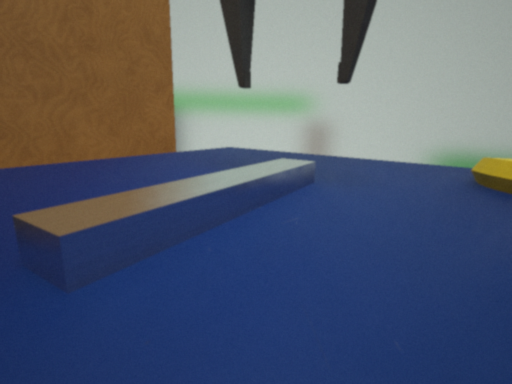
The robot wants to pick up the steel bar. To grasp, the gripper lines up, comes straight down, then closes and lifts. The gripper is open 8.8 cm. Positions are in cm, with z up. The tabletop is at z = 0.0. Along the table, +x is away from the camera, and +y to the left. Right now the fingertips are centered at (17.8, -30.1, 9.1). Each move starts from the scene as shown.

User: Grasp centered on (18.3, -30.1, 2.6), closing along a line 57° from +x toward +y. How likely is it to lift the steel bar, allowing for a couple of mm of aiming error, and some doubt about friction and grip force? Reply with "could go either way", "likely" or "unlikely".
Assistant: unlikely

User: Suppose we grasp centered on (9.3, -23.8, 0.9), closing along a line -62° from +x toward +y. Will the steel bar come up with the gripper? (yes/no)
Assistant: no
